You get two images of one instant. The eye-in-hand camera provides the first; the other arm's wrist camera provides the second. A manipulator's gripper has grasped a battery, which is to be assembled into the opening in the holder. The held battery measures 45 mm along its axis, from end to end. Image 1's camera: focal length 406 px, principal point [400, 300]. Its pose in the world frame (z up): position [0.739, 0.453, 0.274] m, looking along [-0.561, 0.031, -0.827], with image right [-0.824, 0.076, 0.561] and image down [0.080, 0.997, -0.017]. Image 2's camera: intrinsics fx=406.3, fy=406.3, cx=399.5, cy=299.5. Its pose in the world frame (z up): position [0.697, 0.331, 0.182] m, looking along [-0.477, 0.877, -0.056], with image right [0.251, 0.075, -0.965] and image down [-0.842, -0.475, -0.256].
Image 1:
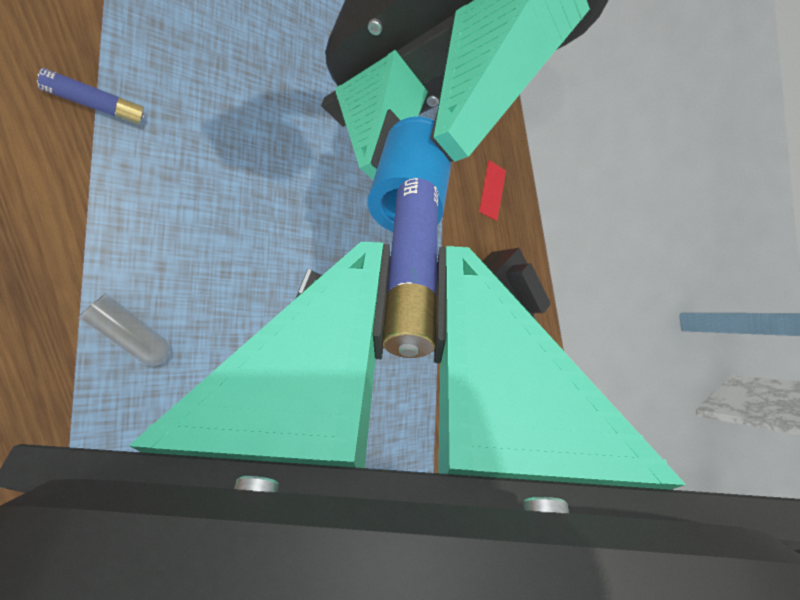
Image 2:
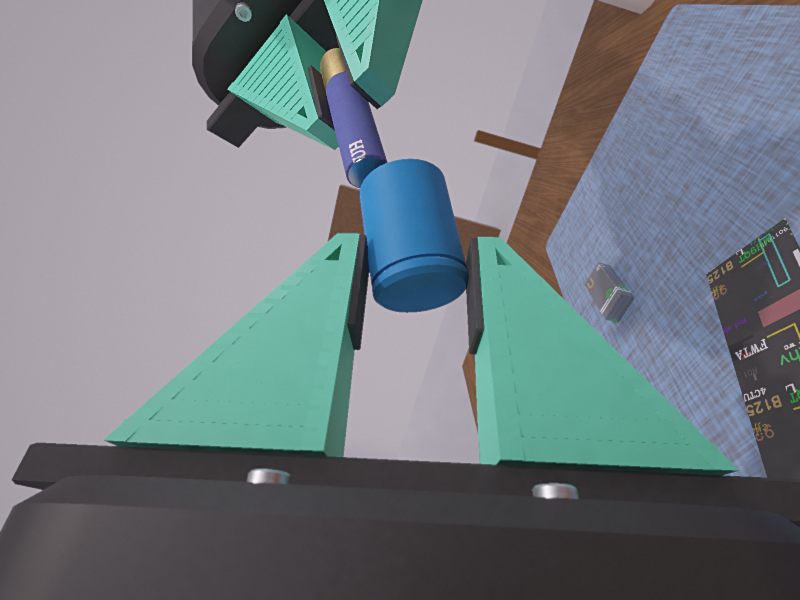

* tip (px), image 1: [417, 194]
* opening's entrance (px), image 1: [404, 208]
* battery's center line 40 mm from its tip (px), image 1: [409, 329]
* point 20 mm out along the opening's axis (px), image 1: [391, 264]
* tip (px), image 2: [368, 173]
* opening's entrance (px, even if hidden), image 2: [402, 190]
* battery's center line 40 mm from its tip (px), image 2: [340, 74]
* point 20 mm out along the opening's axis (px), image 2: [391, 132]
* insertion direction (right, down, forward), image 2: [0.14, 0.90, -0.42]
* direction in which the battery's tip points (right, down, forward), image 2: [0.23, 0.85, -0.47]
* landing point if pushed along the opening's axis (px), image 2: [369, 182]
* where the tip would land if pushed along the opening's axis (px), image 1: [419, 186]
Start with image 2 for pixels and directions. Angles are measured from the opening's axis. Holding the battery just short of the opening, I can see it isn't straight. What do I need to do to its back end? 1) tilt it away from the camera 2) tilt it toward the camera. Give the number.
2
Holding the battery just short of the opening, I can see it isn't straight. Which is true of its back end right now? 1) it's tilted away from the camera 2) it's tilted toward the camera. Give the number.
1
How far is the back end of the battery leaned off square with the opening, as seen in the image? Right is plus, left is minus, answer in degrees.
-6°
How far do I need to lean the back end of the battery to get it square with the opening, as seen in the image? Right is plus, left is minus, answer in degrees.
6°
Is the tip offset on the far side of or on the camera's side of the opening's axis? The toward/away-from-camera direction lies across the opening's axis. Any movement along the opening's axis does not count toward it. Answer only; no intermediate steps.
camera's side
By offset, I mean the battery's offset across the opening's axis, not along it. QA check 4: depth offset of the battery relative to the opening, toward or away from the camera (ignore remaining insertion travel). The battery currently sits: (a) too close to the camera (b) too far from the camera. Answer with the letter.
a
